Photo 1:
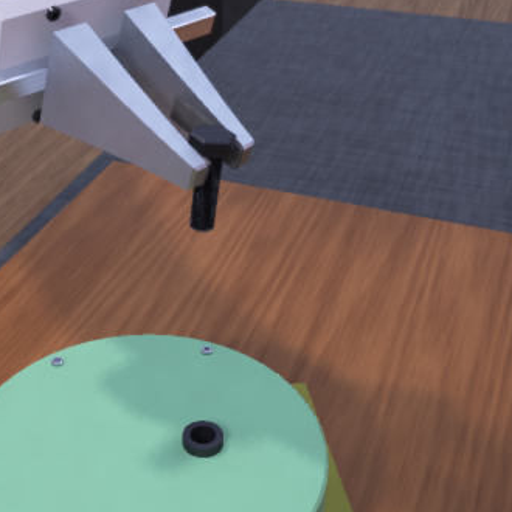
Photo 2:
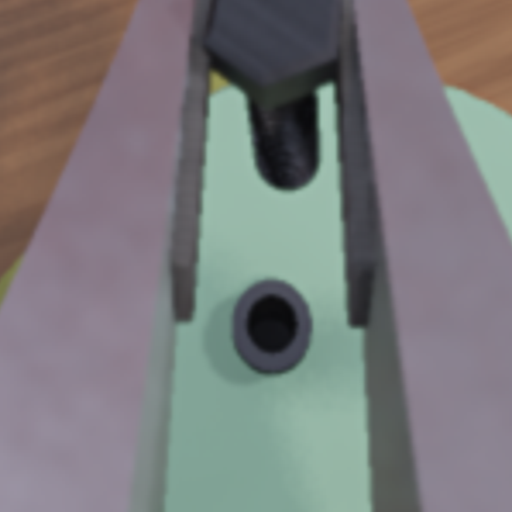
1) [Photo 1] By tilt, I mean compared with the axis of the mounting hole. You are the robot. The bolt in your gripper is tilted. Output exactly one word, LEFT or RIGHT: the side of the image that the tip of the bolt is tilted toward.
LEFT

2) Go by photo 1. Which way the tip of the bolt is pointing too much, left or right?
It points too much to the left.

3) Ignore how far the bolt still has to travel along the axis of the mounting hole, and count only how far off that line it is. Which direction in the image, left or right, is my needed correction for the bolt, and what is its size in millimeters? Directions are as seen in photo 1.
Right, 1.0 mm

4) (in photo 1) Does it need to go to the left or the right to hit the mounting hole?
right
